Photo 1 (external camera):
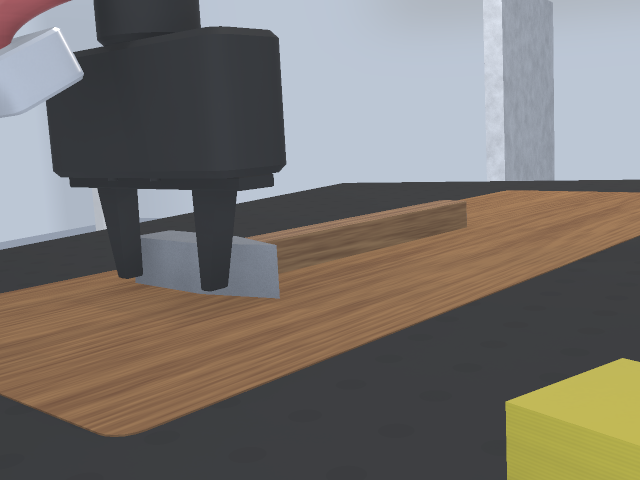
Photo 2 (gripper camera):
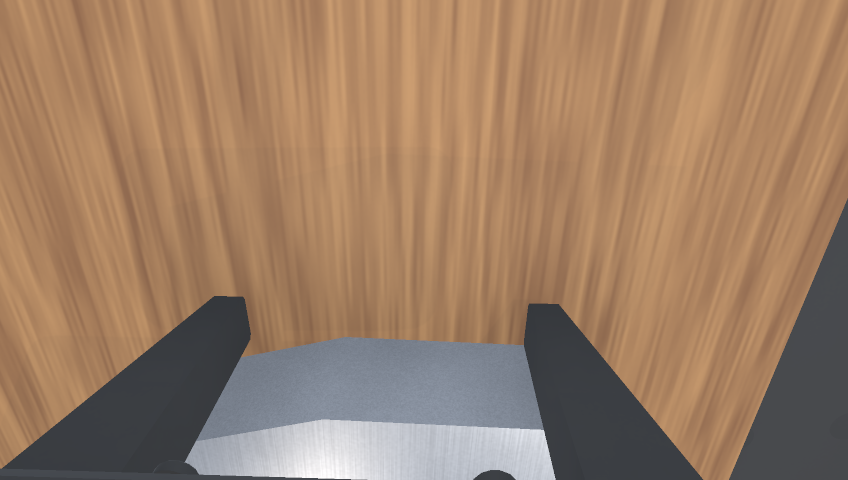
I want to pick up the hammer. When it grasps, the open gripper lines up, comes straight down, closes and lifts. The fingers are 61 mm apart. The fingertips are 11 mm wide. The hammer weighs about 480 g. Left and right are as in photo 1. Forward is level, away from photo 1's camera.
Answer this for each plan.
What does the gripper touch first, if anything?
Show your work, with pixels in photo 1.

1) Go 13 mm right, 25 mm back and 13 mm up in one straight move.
Path of the gripper's tip: (170, 282) to (184, 264)
Height above the table: 7 mm to 20 mm
Nothing is in the way.
Answer: Nothing
